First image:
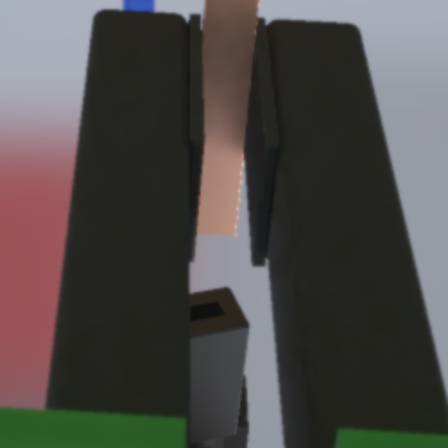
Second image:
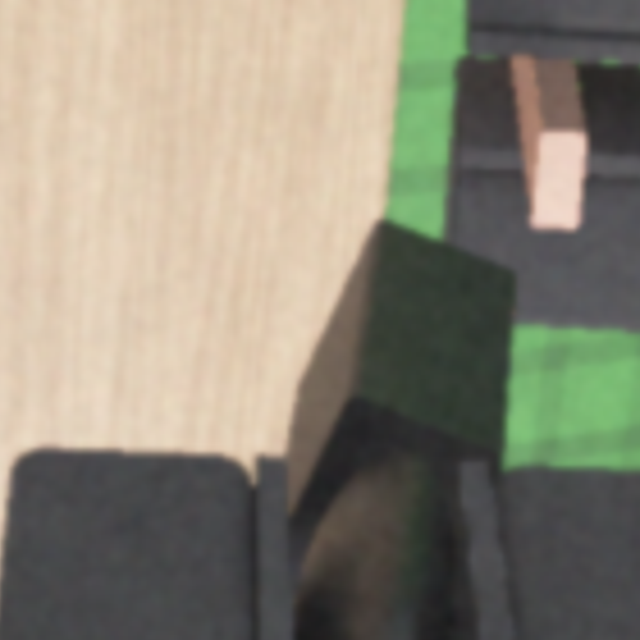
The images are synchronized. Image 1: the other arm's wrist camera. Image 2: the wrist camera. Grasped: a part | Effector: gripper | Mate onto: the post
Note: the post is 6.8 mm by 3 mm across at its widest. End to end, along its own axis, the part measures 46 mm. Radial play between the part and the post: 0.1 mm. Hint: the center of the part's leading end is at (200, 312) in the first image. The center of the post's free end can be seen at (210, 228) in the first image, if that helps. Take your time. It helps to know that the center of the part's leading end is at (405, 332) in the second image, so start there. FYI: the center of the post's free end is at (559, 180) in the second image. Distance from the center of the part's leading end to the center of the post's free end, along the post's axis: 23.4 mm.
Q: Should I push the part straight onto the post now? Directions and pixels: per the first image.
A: No. Tilt the part's back end 4° to the near side, pivoting on its leading end. Turn it 19° counterclockwise, as seen from its back end. Shift the part 10.6 mm to the near side. Then slide it straight on.
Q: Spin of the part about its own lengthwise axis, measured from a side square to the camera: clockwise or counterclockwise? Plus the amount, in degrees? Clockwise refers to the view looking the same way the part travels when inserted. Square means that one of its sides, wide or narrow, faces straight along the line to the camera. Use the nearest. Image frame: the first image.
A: 24° clockwise
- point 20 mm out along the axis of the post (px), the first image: (200, 340)
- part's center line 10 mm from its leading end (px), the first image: (195, 358)
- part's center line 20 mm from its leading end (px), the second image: (385, 488)
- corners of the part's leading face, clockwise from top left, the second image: (377, 211), (521, 271), (433, 448), (293, 391)
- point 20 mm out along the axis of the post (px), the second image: (578, 310)
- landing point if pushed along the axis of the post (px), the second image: (399, 177)
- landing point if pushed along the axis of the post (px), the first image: (211, 185)
